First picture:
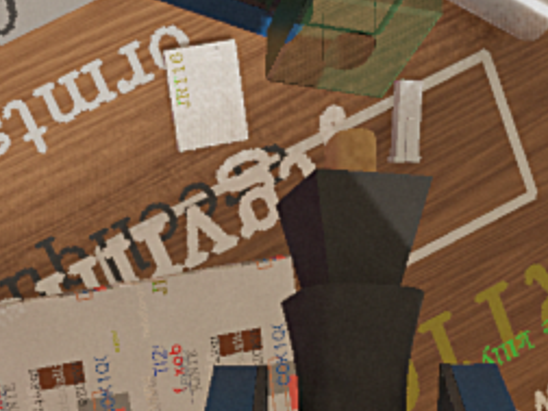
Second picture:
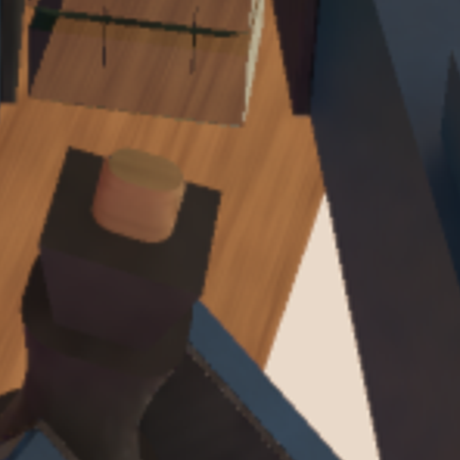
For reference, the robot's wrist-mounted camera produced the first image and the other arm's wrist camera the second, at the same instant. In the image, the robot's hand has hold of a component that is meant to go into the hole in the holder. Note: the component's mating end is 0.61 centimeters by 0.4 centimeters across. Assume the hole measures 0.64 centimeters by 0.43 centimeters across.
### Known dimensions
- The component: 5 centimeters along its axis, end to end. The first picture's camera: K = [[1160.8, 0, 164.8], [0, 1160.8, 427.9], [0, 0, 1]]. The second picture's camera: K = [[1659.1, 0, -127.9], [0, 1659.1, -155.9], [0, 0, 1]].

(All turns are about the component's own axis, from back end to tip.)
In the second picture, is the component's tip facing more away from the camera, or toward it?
toward

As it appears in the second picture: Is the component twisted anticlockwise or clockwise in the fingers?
anticlockwise
